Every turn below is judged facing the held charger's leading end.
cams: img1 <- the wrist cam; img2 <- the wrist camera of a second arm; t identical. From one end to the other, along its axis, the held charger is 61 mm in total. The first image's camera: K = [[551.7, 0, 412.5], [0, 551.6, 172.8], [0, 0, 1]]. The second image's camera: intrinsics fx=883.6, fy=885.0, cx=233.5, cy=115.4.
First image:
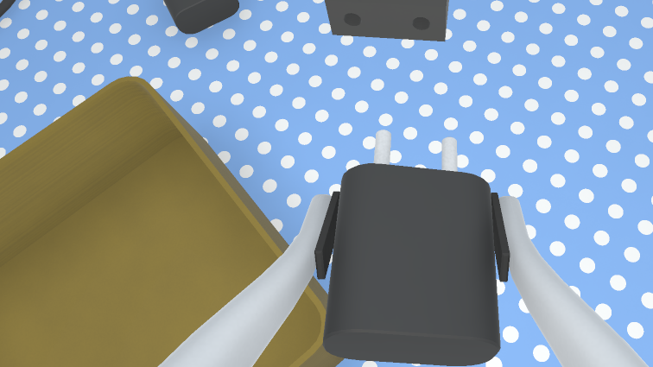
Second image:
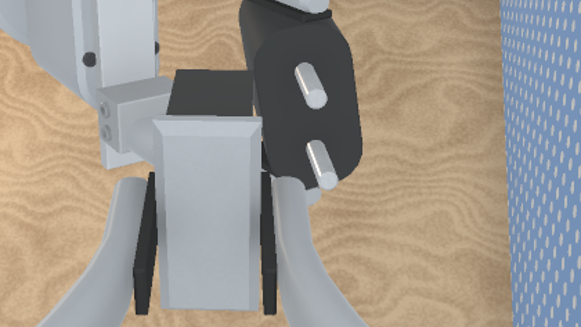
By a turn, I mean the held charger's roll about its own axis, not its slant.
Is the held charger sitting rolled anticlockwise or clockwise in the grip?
anticlockwise

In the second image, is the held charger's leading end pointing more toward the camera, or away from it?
toward
